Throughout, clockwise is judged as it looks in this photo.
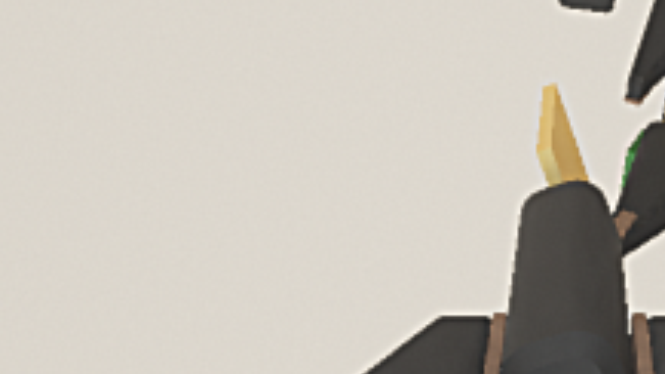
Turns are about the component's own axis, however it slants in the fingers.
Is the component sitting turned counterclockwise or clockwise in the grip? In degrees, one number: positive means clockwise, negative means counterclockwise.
-18
